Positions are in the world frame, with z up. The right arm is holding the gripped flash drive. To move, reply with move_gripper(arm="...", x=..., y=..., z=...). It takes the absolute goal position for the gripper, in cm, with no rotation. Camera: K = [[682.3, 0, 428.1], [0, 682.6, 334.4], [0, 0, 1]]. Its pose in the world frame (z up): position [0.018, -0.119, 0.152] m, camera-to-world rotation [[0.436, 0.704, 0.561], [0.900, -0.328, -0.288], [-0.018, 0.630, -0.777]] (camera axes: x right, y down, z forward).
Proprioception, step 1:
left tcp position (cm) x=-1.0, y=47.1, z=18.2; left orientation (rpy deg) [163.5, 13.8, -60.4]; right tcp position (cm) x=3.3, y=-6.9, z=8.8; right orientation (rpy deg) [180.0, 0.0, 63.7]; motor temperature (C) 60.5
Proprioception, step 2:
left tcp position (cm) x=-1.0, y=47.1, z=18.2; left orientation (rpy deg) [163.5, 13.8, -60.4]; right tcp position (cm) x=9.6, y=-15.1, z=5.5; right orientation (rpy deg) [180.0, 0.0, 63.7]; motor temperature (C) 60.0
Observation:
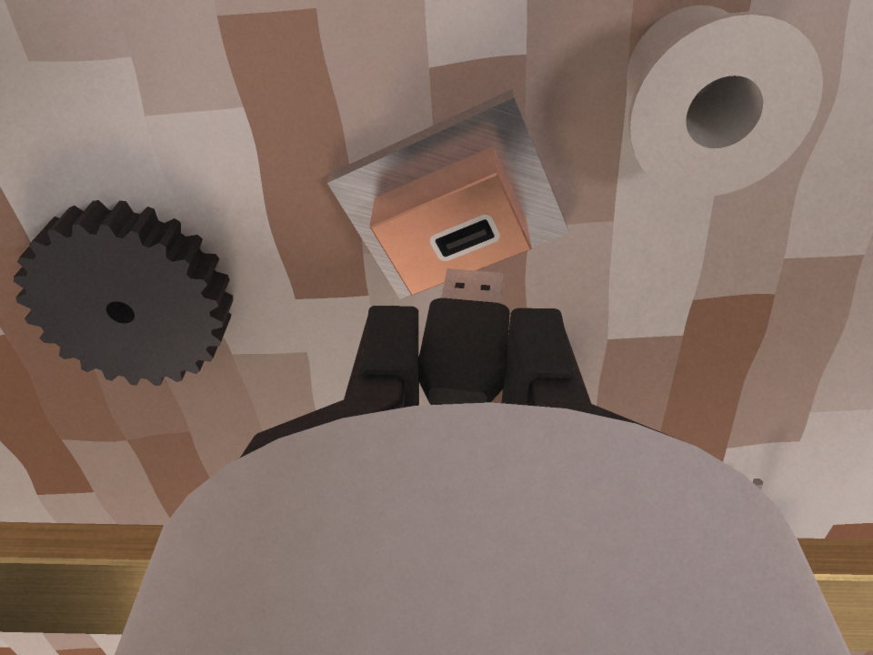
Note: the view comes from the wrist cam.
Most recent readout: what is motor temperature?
60.0 C
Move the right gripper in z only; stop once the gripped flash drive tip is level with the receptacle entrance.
move_gripper(arm="right", x=9.6, y=-15.1, z=4.3)
